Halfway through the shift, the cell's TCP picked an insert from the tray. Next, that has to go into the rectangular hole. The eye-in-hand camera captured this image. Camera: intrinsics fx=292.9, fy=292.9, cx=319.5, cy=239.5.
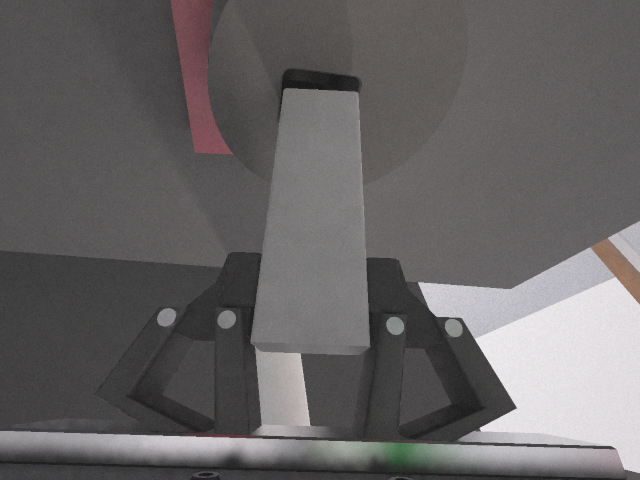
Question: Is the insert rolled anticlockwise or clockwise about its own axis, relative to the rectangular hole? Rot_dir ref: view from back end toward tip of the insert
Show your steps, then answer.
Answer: Across its tip, its midline runs from (284, 110) to (355, 113)
Matched to the rectangular hole, that would run from (285, 104) to (354, 119)
So it's rolled about 10° anticlockwise
Answer: anticlockwise

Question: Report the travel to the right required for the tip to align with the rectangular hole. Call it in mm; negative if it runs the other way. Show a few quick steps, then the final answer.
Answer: Tip at (320, 112), rectangular hole at (318, 102)
Gap along the axis ≈ 10.0 mm
Pushed straight in, it lands at (316, 99)
Its miss has a component of 1.6 px to the left
Scale that way ≈ 2.27 px/mm
Offset = 1.6 / 2.27 = 0.7 mm
Answer: 0.7

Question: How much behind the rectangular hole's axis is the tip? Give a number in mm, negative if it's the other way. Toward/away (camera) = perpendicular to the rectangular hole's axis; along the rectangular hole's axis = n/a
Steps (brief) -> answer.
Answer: Tip at (320, 112), rectangular hole at (318, 102)
Gap along the axis ≈ 10.0 mm
Pushed straight in, it lands at (316, 99)
Its miss has a component of 3.8 px toward the viewer
Scale that way ≈ 2.1 px/mm
Offset = 3.8 / 2.1 = 1.8 mm
Answer: -1.8

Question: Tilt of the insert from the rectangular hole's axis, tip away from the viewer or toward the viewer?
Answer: toward

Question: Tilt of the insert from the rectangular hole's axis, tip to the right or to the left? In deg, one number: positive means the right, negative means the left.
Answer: 14

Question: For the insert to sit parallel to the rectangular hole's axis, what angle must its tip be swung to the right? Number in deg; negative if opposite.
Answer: -14
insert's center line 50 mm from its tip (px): (316, 211)
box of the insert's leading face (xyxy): [283, 87, 359, 133]
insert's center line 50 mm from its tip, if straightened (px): (348, 197)
